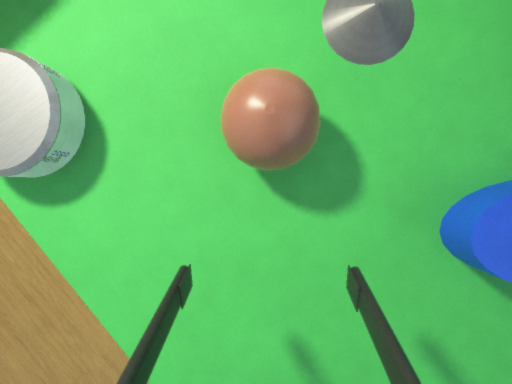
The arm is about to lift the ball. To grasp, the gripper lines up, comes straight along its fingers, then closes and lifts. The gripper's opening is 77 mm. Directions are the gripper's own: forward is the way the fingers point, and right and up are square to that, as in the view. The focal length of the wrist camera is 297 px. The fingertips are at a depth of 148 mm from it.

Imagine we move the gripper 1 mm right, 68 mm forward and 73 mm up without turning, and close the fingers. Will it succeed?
Yes

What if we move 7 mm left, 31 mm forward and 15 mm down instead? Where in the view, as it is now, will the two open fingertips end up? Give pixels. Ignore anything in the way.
(195, 268) and (321, 269)

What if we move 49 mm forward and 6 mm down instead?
(210, 241) and (327, 242)

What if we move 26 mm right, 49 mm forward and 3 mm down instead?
(250, 238) and (368, 238)

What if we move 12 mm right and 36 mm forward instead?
(225, 242) and (351, 243)

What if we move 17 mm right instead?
(225, 275) and (382, 276)

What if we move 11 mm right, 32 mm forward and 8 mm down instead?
(223, 257) and (351, 258)

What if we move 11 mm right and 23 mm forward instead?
(220, 252) and (356, 253)

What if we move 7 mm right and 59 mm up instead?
(197, 158) and (373, 156)
